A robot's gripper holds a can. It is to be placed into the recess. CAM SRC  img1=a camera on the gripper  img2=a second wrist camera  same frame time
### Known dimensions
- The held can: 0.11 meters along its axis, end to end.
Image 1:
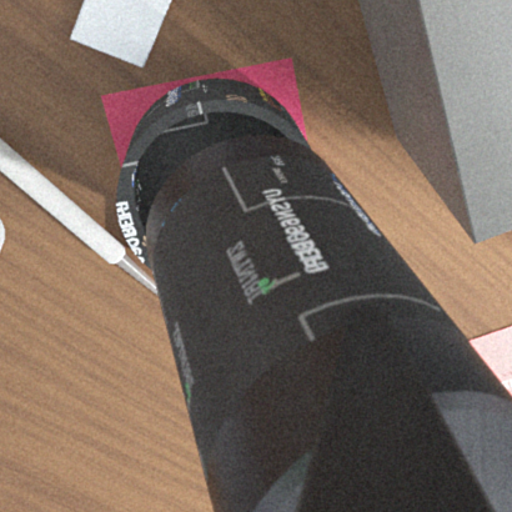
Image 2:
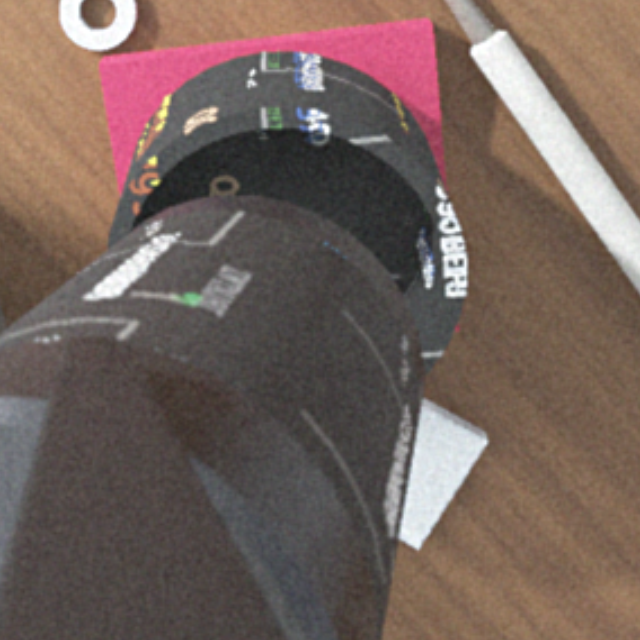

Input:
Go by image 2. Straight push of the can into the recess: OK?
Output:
Not yet. Tilt the can's rear end 10° to the right and 10° away from the viewer, pivoting on its leading end. Move the can 6.3 mm to the right and 2.4 mm toward the viewer. Then push it straight in.

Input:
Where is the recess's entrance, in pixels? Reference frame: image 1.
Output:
(223, 200)

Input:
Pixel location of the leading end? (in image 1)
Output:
(247, 224)

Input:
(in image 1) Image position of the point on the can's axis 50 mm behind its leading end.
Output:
(298, 325)

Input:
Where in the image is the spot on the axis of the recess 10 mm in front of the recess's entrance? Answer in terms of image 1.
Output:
(224, 210)

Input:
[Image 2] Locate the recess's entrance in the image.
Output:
(281, 276)

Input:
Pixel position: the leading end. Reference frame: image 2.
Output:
(246, 361)

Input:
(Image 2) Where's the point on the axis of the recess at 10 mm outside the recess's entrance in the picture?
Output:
(282, 298)

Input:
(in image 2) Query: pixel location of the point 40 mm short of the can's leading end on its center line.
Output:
(196, 443)

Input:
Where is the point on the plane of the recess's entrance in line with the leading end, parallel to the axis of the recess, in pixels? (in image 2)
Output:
(249, 286)

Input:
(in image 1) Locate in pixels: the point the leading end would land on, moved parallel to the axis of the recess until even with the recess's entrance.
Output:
(241, 192)
